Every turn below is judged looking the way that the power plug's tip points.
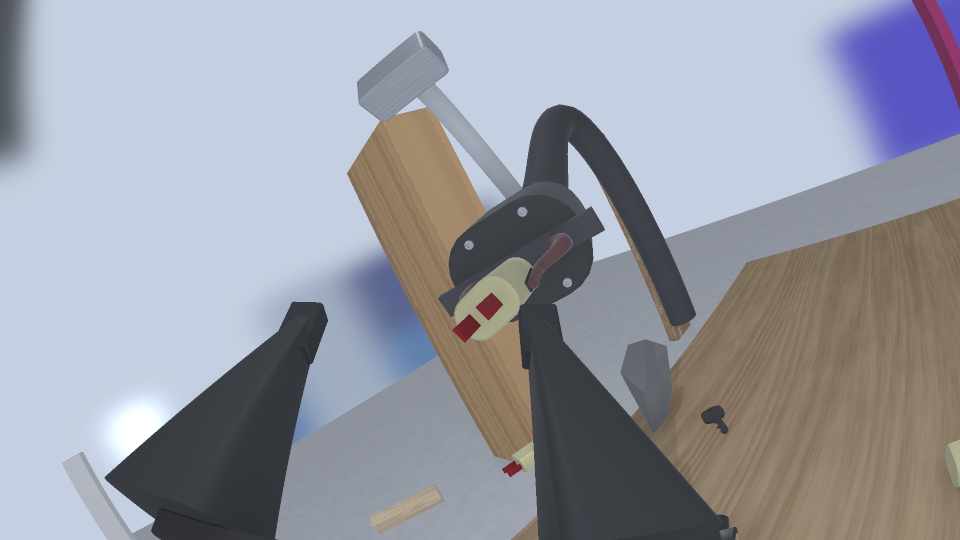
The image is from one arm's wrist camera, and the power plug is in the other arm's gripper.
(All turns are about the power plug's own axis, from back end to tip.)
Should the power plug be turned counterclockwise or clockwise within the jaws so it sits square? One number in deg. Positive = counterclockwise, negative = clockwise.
14
